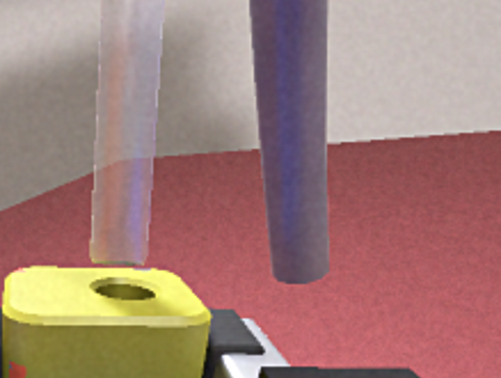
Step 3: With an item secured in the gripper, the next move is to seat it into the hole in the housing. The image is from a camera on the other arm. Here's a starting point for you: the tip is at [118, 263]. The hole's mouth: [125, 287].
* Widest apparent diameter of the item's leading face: 51 px
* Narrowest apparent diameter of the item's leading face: 4 px
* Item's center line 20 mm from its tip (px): [124, 143]
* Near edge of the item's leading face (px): [117, 264]
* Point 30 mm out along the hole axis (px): [141, 108]
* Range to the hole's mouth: 9.9 cm
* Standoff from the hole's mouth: 5 mm
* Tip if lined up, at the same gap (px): [127, 261]
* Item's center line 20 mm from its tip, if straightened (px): [128, 142]
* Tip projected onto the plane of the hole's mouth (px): [115, 289]

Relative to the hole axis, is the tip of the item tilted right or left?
Right

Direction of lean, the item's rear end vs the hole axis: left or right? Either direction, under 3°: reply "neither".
neither

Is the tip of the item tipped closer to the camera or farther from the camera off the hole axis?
Closer

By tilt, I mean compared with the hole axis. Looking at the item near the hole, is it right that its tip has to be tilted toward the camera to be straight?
No

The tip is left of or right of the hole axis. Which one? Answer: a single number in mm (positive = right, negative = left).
-2

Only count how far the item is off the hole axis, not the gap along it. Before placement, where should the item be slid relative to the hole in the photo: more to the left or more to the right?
It should be slid more to the right.
